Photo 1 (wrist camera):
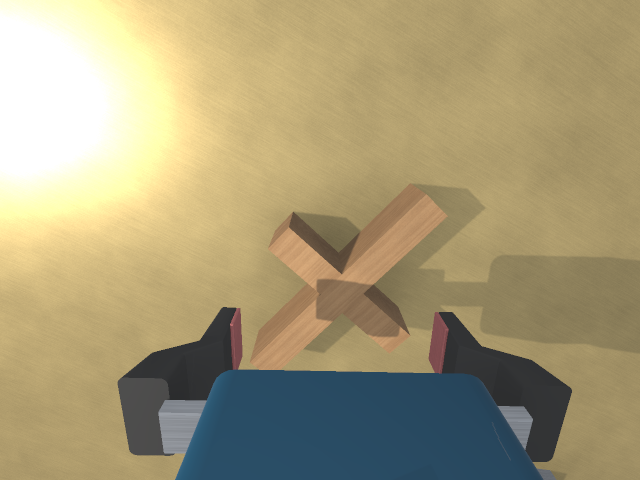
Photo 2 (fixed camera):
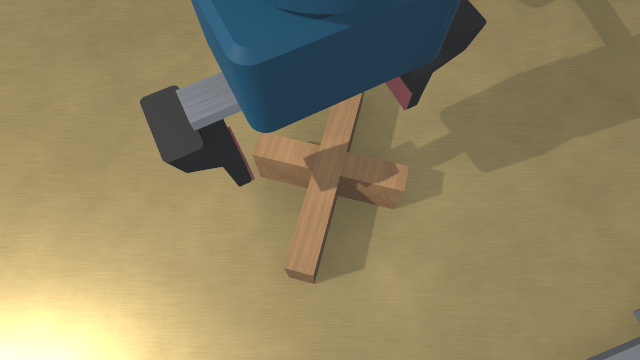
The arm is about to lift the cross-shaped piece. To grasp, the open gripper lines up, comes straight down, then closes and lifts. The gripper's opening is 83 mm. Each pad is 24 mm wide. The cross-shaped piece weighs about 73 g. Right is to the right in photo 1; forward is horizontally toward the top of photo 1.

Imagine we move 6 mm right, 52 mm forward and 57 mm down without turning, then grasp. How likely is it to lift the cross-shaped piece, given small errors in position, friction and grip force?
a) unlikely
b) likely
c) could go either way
a

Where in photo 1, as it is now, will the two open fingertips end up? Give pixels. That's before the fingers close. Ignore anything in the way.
(268, 189) and (421, 192)

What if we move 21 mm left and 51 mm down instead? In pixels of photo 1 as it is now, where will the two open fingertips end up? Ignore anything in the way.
(222, 282) and (367, 286)

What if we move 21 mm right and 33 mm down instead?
(293, 297) and (452, 300)

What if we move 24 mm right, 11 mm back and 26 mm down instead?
(300, 322) and (461, 326)

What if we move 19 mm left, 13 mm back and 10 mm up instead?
(193, 370) and (389, 374)
